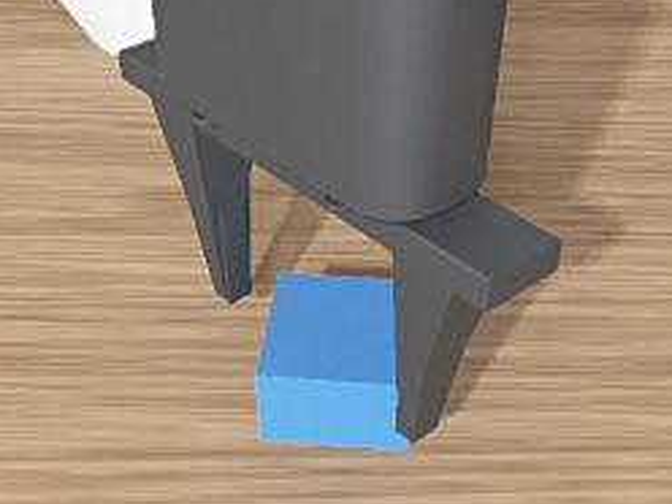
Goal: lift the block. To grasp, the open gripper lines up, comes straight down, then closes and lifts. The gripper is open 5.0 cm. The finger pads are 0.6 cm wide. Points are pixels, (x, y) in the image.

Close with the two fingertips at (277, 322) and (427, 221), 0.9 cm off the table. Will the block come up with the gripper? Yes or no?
No
